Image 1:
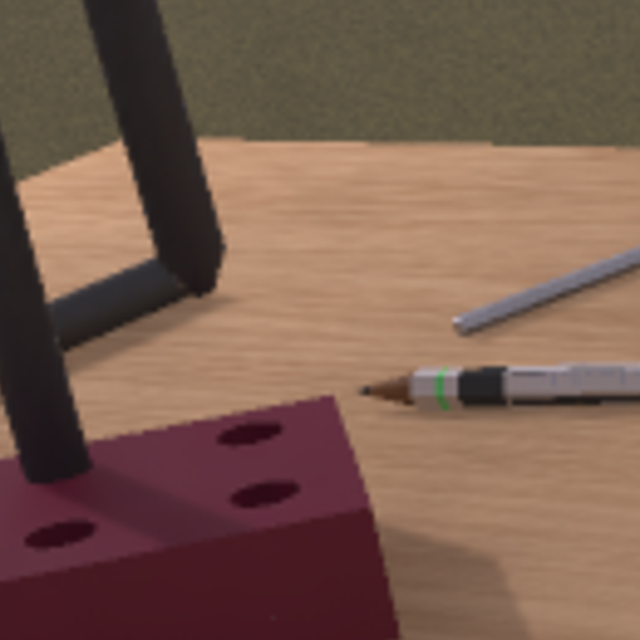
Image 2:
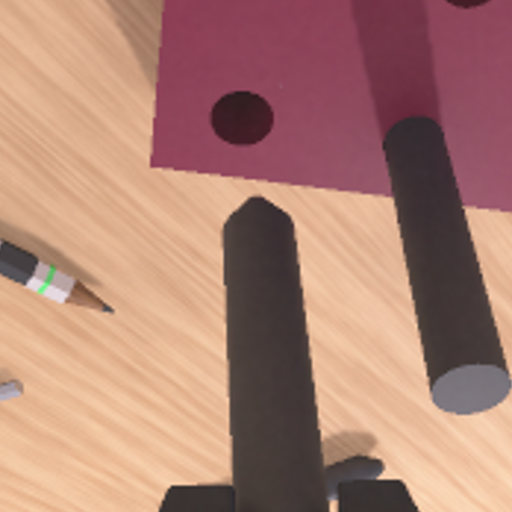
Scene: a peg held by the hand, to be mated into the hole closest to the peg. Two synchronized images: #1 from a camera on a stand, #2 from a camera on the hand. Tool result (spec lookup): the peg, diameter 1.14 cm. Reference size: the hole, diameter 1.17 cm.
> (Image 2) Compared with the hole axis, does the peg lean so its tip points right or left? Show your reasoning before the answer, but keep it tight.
Tip at [256, 204]
50 mm back along its center line: [277, 464]
If it were straight, that would be at [262, 462]
The difference has a component of 15.8 px right
At about 8.12 px/mm, that's 15.8 / 8.12 = 1.9 mm
Its back end leans asin(1.9 / 50) = 2° that way, so its tip points left
Answer: left

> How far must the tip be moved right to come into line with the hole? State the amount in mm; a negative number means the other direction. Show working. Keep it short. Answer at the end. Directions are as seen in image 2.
Tip at [256, 204], hole at [242, 119]
Gap along the axis ≈ 26.1 mm
Pushed straight in, it lands at [254, 113]
Its miss has a component of 12.4 px right
Scale that way ≈ 5.48 px/mm
Offset = 12.4 / 5.48 = 2.3 mm
Answer: -2.3
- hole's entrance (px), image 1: [250, 433]
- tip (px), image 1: [203, 293]
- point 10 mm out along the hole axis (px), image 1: [236, 379]
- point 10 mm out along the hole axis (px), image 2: [242, 151]
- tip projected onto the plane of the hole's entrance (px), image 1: [238, 438]

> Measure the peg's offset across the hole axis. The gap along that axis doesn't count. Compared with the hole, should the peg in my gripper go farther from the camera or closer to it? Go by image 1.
It should go farther from the camera.
